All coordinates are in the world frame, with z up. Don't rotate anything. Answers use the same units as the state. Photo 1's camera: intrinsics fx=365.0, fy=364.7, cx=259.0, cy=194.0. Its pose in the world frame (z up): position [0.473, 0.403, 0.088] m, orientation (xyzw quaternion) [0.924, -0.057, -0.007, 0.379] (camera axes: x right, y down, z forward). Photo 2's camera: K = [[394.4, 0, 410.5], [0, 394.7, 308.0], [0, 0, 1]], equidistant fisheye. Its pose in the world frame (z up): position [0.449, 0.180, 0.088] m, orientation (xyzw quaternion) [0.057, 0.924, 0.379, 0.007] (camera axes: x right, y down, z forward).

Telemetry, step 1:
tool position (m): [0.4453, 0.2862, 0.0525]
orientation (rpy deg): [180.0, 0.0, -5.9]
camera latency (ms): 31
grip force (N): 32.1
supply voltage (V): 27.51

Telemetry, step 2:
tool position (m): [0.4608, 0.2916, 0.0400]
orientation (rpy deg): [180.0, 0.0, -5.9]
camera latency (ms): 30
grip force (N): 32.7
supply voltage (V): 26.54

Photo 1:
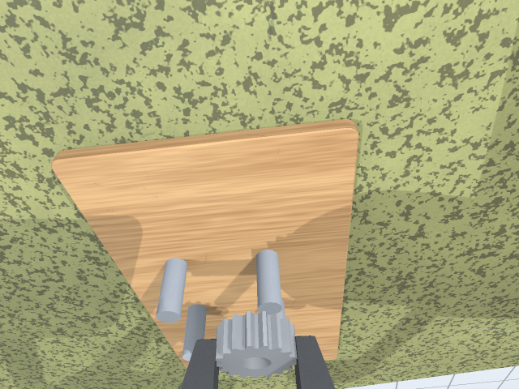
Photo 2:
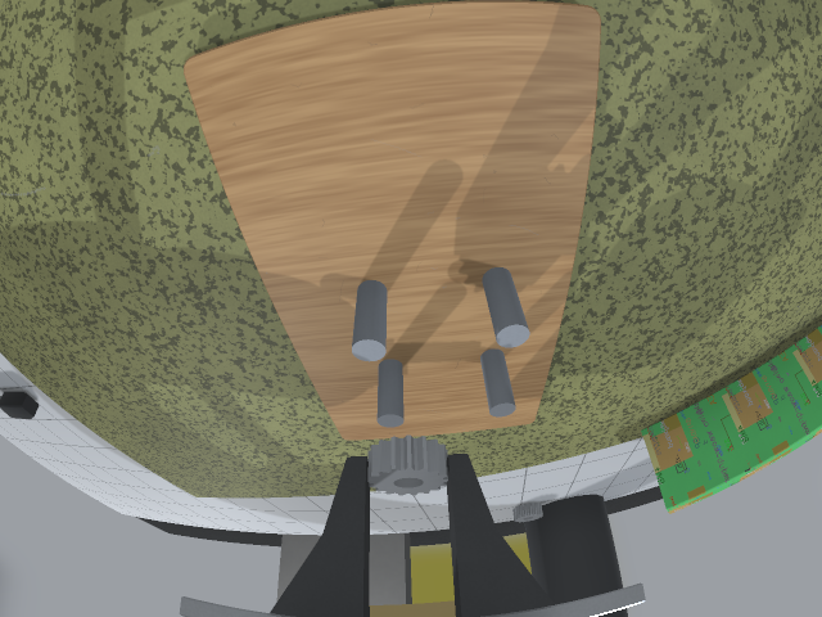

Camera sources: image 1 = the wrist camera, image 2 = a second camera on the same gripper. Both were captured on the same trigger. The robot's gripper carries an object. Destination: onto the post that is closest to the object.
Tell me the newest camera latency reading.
30 ms
